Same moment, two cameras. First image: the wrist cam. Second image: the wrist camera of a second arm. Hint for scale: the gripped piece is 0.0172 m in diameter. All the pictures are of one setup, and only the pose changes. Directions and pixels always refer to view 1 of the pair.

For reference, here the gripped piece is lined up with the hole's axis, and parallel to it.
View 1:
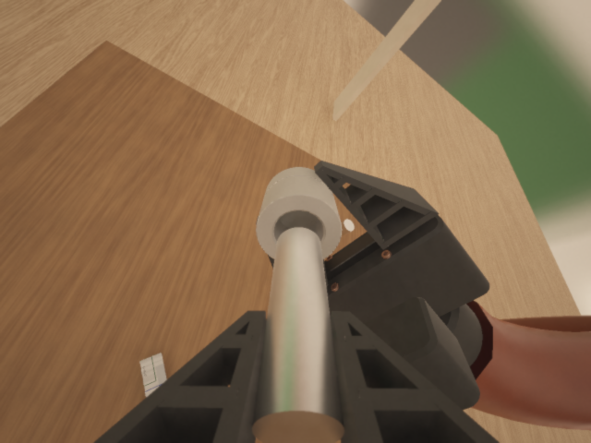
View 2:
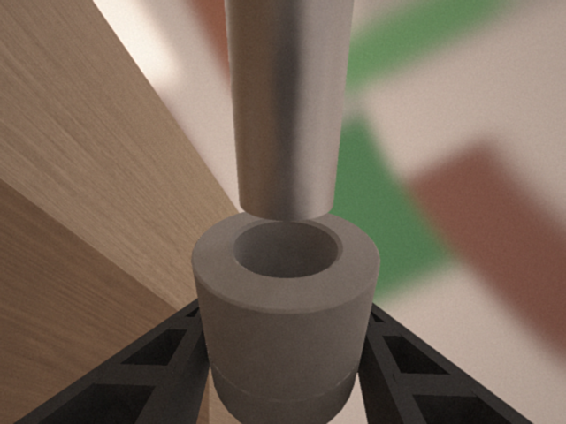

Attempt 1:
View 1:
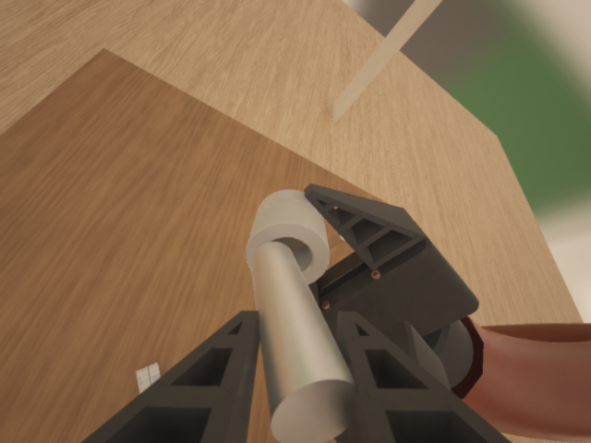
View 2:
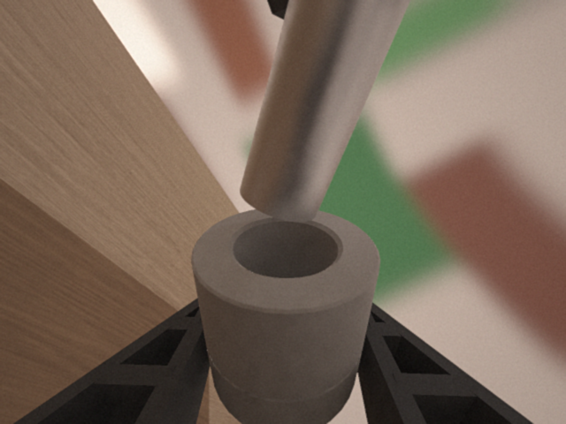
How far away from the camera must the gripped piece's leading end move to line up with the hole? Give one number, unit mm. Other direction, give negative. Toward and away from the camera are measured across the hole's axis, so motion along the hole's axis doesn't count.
3

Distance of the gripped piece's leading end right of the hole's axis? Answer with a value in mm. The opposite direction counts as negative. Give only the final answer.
-6
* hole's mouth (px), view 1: (287,258)
